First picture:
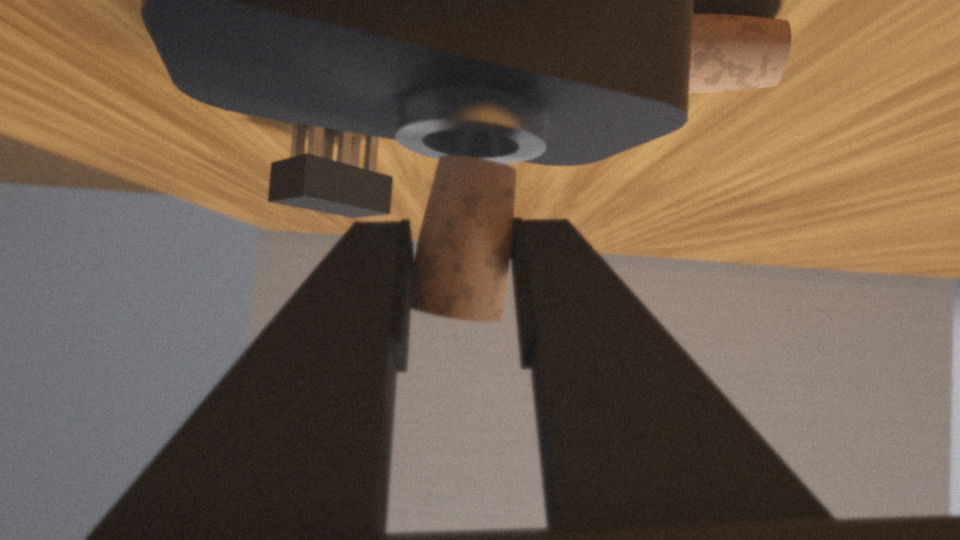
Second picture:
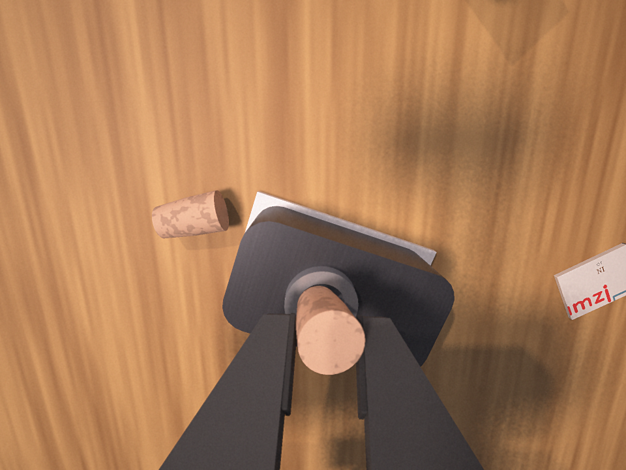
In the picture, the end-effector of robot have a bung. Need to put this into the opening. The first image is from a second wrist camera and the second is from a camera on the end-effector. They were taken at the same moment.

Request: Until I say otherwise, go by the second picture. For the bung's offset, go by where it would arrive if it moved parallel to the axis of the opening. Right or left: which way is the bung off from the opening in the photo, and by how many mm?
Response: Left, 1 mm

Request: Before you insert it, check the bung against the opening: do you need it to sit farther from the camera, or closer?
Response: Farther

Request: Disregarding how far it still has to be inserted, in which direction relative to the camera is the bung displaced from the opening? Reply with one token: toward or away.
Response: toward

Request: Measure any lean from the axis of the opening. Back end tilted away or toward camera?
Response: toward

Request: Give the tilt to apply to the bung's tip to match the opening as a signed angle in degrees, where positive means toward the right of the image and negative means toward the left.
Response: +6°

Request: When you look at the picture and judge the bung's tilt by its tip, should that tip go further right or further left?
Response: The tip should go further right.
